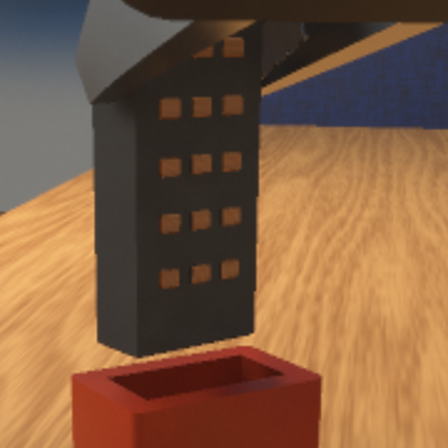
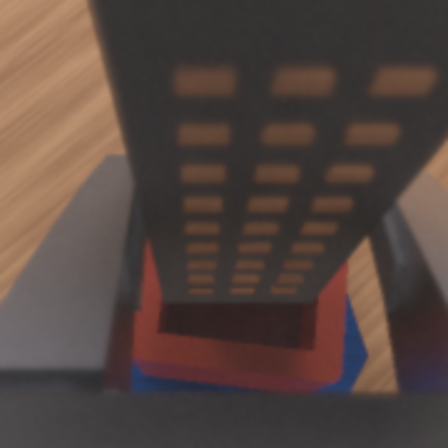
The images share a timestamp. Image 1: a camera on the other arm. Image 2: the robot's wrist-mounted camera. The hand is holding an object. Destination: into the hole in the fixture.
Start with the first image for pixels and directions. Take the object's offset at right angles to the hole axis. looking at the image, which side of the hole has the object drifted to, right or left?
left
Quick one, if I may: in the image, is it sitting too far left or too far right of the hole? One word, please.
left
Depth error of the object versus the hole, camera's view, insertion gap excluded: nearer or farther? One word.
farther
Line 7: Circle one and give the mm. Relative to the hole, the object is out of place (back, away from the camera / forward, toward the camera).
Back, away from the camera, 5 mm
